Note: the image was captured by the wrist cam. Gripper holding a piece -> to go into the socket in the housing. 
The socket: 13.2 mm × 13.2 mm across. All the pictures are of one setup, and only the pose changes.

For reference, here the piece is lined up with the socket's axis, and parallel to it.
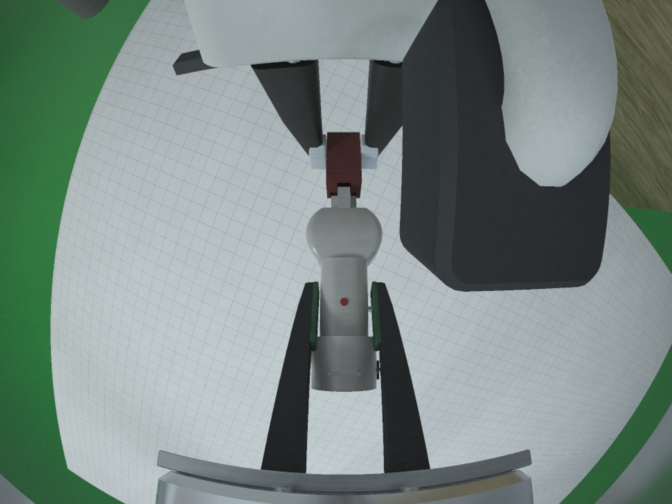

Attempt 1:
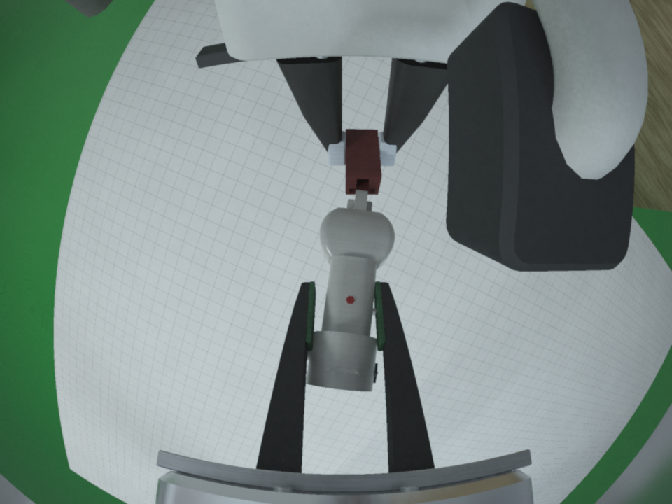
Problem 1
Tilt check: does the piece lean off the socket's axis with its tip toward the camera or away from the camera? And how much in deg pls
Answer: Away, 4 degrees
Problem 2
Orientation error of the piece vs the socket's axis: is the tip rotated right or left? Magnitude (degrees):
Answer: Right, 6 degrees
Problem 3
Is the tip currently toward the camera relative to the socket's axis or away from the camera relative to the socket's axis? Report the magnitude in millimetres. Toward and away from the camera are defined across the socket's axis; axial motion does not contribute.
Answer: Away, 2.5 mm
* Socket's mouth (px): [363, 186]
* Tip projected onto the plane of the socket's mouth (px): [360, 188]
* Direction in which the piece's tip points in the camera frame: [0.12, -0.91, 0.38]

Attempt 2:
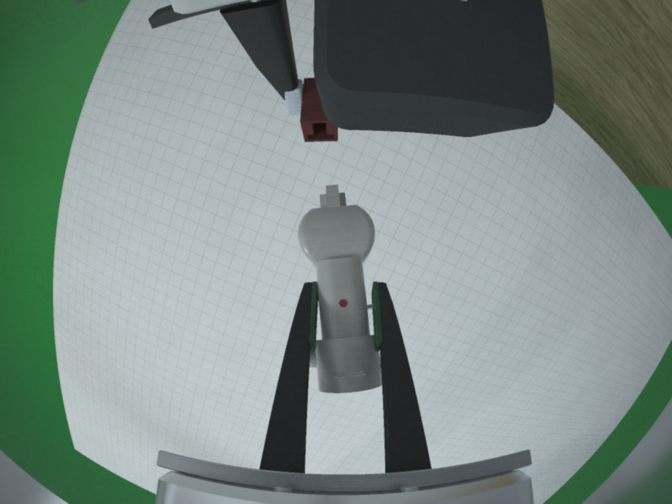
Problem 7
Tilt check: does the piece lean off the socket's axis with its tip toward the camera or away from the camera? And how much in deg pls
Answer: Away, 1 degree
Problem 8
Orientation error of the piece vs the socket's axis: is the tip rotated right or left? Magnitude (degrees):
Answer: Left, 5 degrees
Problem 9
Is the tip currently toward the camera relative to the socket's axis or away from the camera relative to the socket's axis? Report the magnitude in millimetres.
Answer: Away, 12.1 mm
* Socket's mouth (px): [319, 131]
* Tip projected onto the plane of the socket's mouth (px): [332, 146]
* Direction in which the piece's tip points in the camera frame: [-0.09, -0.96, 0.27]

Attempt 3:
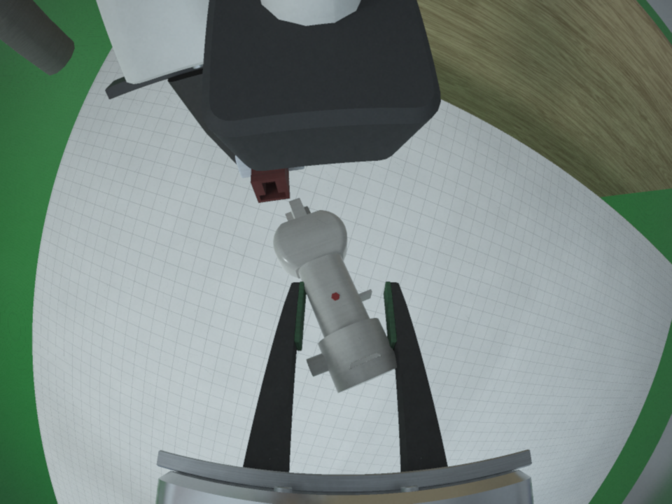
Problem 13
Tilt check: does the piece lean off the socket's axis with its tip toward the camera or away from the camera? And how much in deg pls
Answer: Away, 2 degrees
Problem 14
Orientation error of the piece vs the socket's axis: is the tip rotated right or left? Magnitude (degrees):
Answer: Left, 15 degrees
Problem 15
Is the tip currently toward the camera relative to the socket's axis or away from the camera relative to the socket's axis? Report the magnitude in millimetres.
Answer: Away, 6.2 mm
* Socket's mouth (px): [271, 190]
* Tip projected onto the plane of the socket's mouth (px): [295, 197]
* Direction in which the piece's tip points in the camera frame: [-0.37, -0.82, 0.43]

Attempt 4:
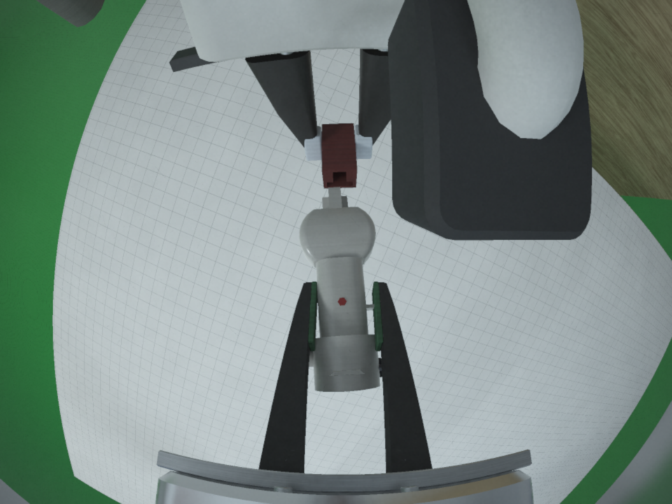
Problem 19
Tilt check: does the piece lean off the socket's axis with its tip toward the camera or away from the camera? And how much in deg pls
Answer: 0 degrees
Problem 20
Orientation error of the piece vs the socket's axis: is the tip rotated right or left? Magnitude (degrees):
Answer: Left, 2 degrees
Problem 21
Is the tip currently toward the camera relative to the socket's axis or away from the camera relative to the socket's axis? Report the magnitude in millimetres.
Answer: Away, 0.6 mm
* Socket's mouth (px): [339, 179]
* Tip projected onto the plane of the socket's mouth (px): [334, 180]
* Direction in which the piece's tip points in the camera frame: [-0.06, -0.94, 0.33]

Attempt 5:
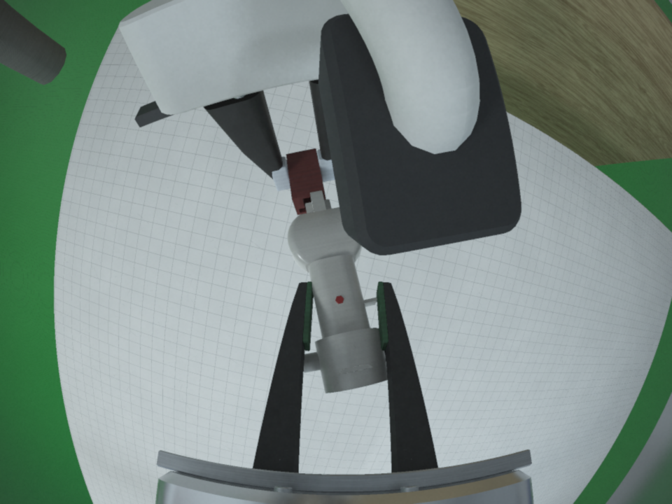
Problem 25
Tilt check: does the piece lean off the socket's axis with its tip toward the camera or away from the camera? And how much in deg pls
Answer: 0 degrees
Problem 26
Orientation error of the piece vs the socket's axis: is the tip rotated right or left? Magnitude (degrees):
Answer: Left, 1 degree
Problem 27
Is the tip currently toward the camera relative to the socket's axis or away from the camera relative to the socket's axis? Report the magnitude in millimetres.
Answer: Toward, 8.6 mm
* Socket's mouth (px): [310, 204]
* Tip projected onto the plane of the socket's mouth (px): [316, 193]
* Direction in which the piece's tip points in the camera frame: [-0.20, -0.90, 0.38]

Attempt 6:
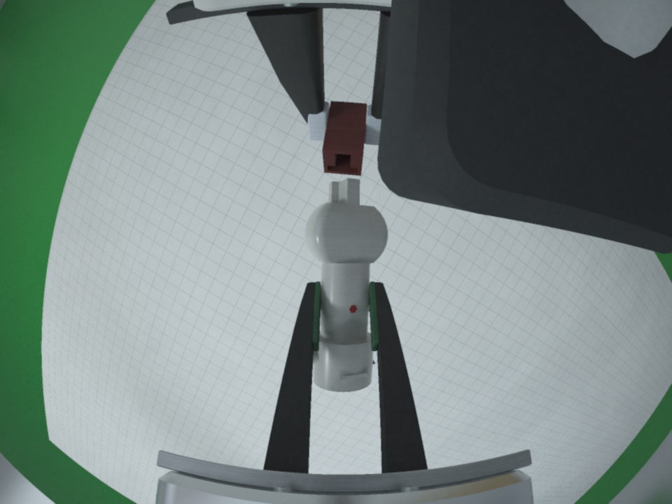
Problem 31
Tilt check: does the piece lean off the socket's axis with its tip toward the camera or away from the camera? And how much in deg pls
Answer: Toward, 20 degrees
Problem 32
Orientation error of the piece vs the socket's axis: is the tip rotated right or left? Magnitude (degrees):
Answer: Left, 5 degrees
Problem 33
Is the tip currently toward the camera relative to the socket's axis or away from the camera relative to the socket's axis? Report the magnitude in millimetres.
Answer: Away, 5.2 mm
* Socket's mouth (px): [342, 163]
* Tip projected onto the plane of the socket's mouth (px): [348, 171]
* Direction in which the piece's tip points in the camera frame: [0.02, -1.00, -0.01]

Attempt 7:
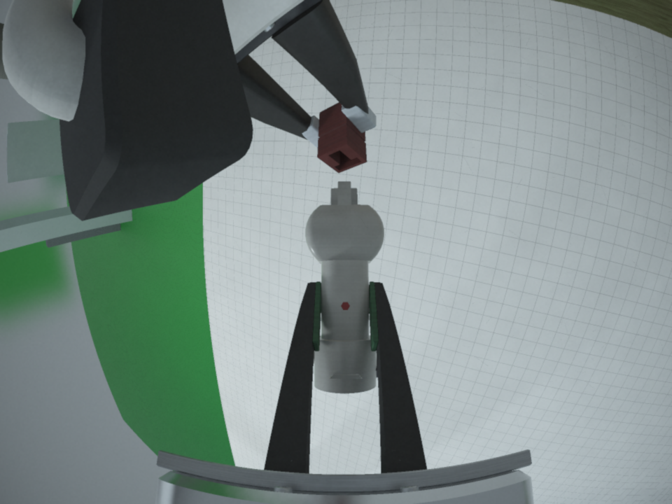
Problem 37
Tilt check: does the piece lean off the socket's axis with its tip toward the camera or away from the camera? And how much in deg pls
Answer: Toward, 10 degrees
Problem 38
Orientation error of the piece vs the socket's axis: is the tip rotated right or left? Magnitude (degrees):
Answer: 0 degrees
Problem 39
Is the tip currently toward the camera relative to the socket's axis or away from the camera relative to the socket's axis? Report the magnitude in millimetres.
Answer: Away, 3.1 mm
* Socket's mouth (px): [342, 159]
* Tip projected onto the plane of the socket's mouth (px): [344, 163]
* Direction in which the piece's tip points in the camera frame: [0.00, -0.99, 0.15]
